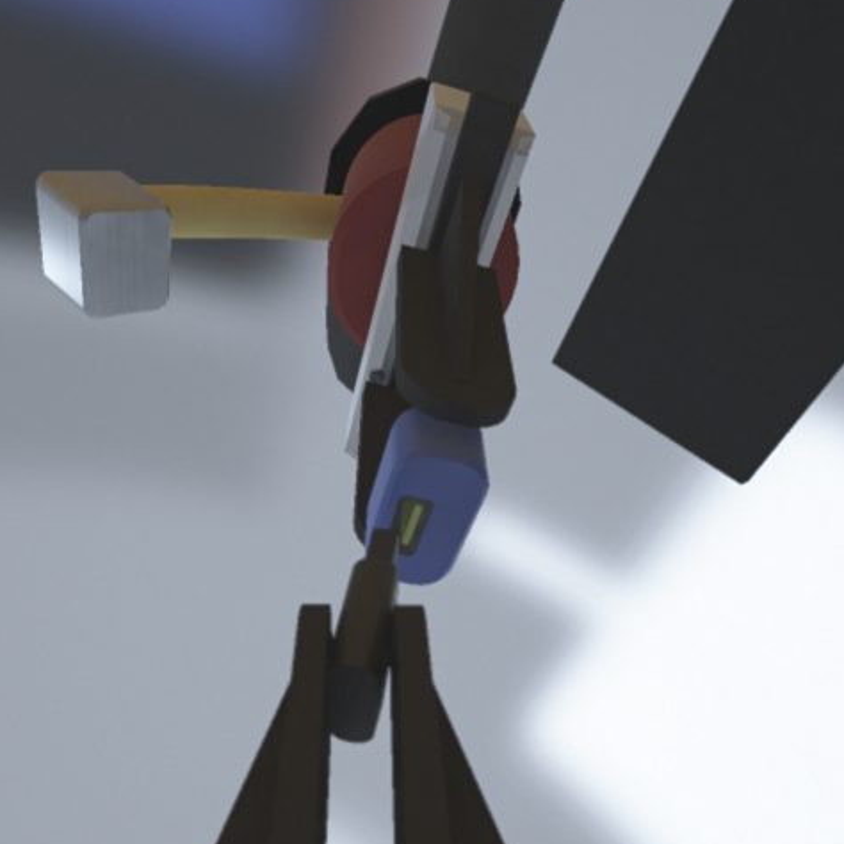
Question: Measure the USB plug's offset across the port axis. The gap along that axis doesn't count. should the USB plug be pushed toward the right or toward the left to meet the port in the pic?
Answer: toward the right
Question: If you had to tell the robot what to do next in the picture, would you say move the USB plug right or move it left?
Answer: I'd say move it right.
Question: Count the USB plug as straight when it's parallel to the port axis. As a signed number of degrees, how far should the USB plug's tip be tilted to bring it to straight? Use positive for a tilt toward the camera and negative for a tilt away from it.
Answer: +3°
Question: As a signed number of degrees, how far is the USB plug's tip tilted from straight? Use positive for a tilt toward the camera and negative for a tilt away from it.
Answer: -3°
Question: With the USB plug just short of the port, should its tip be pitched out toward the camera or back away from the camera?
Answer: Out toward the camera
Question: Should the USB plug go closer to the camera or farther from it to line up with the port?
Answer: Farther
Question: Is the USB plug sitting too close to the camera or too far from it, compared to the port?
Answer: Too close
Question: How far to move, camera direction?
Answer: 2 mm away from the camera.
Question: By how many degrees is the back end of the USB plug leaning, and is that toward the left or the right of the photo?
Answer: 6°, toward the left.
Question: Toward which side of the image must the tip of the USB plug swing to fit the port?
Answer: Left
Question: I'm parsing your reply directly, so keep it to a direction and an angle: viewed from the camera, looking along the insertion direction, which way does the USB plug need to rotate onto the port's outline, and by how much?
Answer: clockwise 13°
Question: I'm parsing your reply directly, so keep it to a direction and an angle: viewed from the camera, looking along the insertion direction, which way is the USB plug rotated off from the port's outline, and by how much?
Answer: counterclockwise 13°
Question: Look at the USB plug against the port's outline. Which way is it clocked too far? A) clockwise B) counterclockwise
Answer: B
